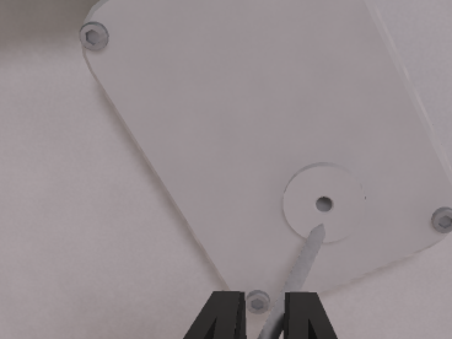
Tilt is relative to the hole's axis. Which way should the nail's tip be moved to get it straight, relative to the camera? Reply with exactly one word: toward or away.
away

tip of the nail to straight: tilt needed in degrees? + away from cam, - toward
+3°

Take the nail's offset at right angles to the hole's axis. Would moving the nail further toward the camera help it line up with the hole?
Yes

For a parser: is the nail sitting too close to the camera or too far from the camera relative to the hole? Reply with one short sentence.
It is too far from the camera.

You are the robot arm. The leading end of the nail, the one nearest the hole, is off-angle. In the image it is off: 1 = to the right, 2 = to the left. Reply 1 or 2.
1

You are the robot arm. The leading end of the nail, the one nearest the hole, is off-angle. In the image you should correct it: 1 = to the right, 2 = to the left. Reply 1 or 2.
2

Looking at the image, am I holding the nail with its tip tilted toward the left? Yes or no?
No
